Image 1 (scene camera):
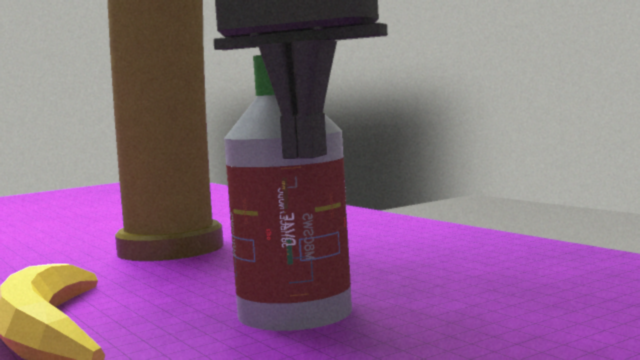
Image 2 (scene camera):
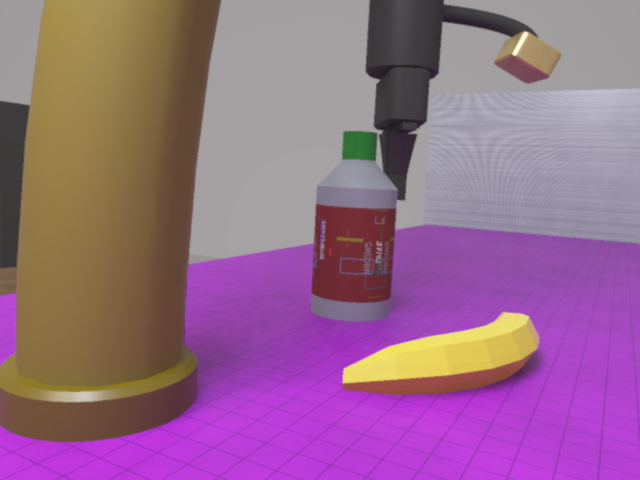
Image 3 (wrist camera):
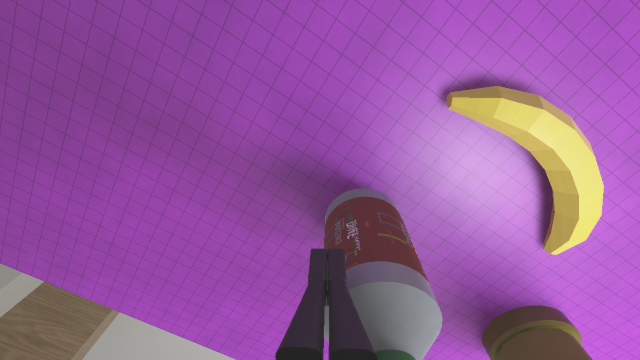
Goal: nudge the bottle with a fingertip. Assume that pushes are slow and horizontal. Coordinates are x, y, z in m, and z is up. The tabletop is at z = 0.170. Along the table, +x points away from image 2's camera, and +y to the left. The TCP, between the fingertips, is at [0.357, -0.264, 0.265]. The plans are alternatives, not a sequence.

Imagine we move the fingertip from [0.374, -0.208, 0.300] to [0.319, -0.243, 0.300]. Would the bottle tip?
Yes

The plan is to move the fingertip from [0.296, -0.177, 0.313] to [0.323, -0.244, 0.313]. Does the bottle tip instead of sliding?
Yes.

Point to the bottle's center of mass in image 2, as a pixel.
[354, 239]
